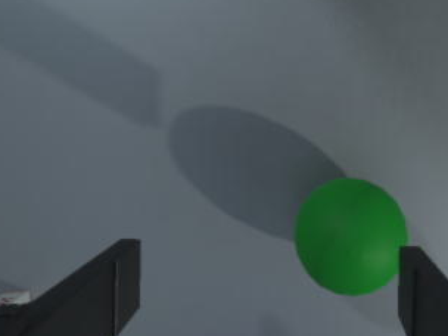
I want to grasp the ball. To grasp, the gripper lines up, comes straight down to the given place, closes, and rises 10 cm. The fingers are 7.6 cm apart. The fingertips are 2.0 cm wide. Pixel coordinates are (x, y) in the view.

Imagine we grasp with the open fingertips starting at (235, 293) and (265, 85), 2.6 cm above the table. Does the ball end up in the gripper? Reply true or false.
false
